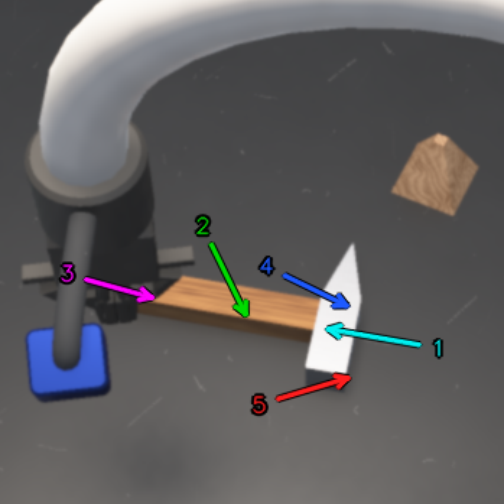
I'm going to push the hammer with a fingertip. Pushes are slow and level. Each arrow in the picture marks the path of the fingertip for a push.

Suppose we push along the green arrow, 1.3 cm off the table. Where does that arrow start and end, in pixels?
From (211, 244) to (245, 314)

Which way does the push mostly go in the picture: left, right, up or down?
down

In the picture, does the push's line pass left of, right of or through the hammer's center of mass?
Left of it

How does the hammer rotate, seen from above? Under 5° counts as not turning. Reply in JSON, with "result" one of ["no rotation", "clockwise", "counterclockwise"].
{"result": "counterclockwise"}
